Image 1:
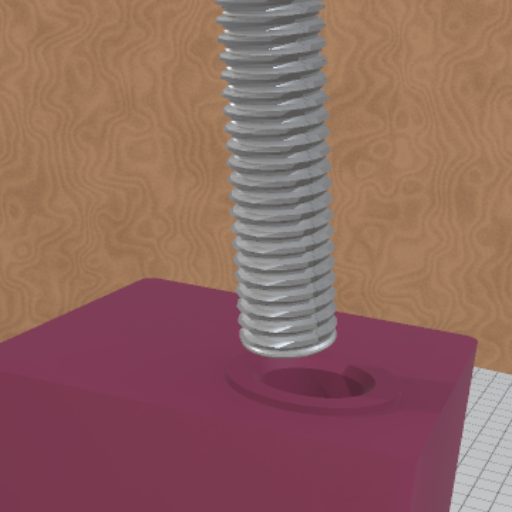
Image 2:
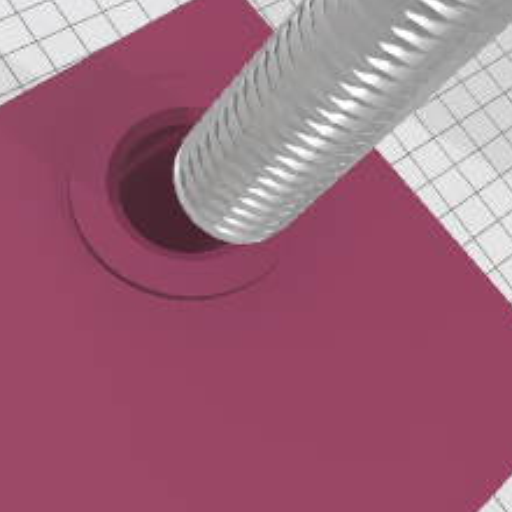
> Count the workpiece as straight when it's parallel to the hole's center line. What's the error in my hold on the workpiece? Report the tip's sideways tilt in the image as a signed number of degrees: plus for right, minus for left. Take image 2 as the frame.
-10°
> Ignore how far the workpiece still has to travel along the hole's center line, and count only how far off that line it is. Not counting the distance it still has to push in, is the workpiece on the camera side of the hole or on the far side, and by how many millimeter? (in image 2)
On the camera side, 1 mm.
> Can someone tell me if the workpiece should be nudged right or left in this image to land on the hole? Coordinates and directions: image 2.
It should be nudged left.
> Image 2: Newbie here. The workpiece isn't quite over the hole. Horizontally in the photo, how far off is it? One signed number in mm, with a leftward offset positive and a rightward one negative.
-6 mm
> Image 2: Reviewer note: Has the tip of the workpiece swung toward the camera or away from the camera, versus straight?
The tip has swung 5° toward the camera.
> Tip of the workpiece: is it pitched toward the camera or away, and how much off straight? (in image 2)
Toward, 5°
